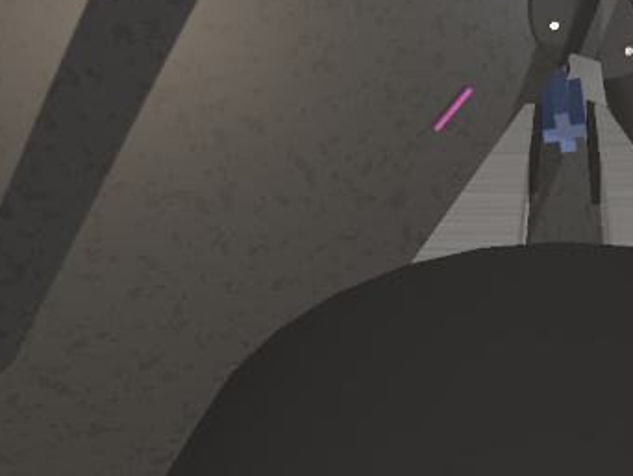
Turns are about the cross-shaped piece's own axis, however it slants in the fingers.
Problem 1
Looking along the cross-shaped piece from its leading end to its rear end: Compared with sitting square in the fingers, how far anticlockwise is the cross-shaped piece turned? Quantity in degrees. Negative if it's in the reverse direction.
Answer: -11
